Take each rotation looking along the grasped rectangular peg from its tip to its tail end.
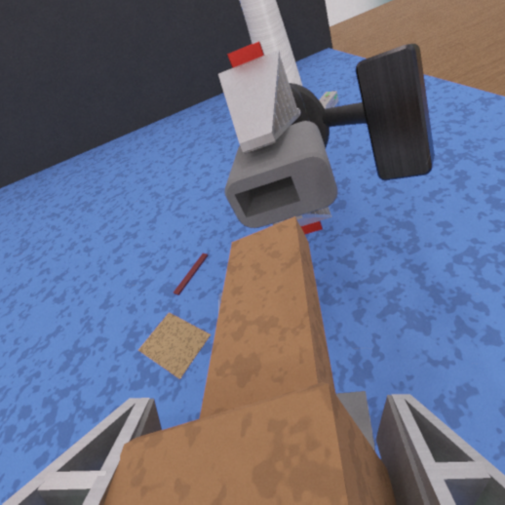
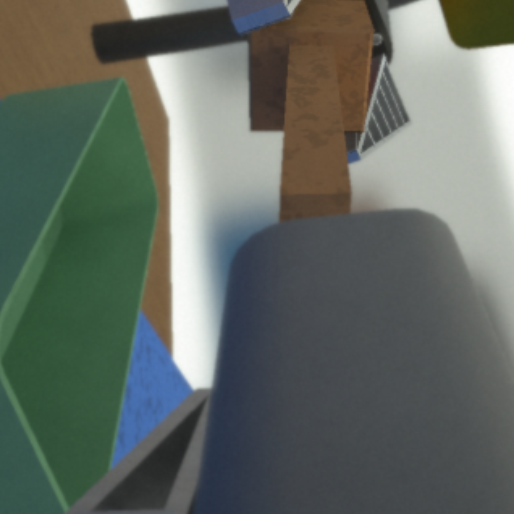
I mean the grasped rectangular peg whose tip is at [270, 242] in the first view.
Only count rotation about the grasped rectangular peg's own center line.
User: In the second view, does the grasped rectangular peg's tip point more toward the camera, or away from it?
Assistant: toward
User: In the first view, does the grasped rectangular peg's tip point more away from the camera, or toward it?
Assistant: away
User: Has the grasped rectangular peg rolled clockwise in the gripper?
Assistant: yes
